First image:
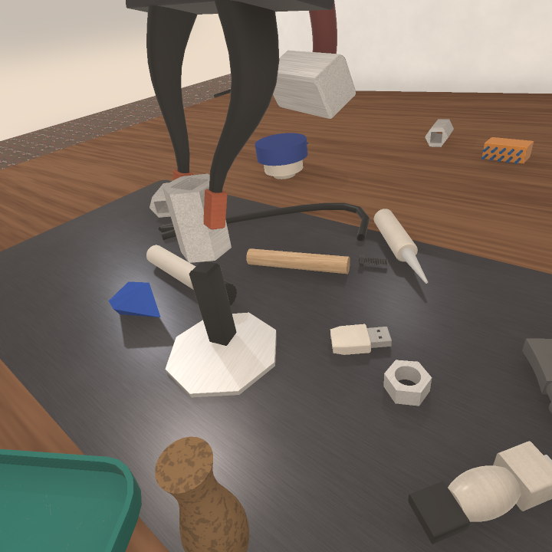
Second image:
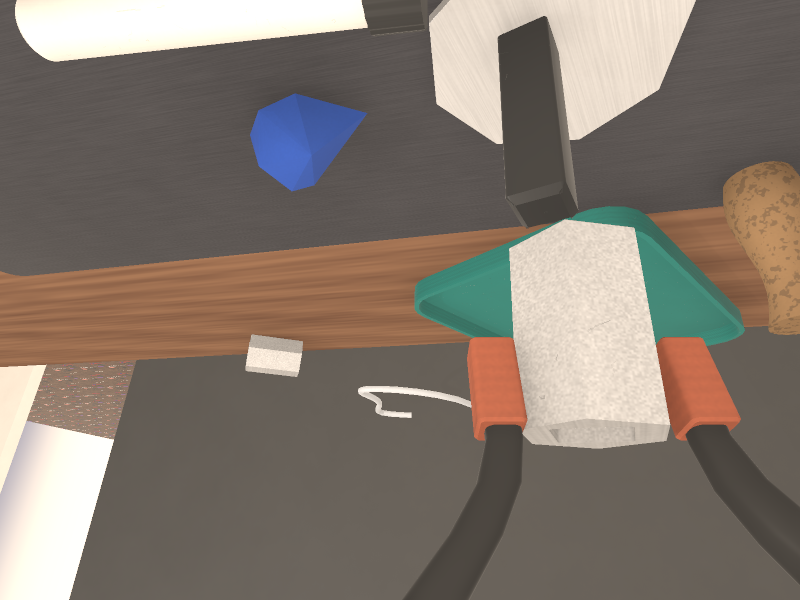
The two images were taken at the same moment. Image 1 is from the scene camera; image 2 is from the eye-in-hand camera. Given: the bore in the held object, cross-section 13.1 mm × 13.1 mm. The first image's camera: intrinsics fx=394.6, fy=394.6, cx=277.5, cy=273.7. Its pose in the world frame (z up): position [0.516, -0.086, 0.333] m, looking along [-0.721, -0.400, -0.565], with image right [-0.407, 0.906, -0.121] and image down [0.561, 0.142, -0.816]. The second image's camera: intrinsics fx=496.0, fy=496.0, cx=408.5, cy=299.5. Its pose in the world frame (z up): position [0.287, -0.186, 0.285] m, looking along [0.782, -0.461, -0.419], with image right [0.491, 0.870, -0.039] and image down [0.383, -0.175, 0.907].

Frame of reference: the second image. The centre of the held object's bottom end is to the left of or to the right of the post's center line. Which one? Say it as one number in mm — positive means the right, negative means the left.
5.0
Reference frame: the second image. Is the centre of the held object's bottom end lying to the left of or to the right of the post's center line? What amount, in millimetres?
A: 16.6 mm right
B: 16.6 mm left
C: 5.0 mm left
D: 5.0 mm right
D
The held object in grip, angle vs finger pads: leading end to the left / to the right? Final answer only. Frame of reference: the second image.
right
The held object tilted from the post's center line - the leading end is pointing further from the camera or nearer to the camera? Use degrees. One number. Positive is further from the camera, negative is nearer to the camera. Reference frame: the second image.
1.0
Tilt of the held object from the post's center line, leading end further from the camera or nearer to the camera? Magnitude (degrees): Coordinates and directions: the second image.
1.0° further
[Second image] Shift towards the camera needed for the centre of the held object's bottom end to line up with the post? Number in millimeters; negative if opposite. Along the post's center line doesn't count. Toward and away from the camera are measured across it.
-0.4
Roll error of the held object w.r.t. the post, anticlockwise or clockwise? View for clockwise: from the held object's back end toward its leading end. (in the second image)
clockwise
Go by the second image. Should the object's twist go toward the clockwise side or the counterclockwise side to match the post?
counterclockwise
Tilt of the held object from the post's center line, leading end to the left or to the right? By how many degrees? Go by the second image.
0.0°
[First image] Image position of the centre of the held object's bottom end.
[206, 250]
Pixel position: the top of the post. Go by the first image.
[203, 266]
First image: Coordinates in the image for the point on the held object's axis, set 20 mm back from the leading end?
[197, 214]
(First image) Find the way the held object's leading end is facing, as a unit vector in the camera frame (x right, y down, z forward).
[0.11, 0.82, 0.55]
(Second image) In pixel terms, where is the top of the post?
[543, 211]
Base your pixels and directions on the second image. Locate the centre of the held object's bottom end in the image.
[572, 254]
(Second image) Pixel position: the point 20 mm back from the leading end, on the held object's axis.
[583, 348]
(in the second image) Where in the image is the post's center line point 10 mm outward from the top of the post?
[546, 251]
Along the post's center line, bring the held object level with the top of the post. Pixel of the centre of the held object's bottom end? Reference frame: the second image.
[567, 207]
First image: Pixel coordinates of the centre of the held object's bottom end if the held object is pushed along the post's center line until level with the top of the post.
[211, 268]
